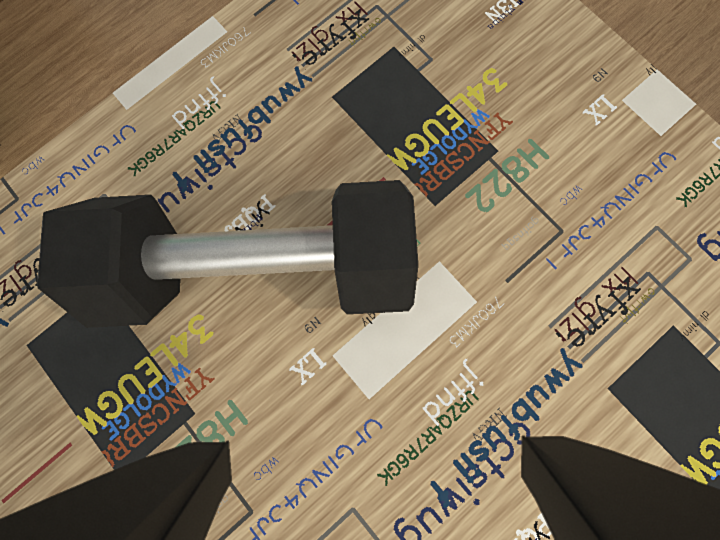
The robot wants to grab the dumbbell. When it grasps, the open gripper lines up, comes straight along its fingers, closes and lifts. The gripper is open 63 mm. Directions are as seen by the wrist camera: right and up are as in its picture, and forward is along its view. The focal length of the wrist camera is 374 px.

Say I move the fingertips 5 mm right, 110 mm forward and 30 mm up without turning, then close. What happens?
It slips out of the fingers as they lift.

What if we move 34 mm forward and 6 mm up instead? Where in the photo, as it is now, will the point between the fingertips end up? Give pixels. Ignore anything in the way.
(370, 381)

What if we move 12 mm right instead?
(430, 458)
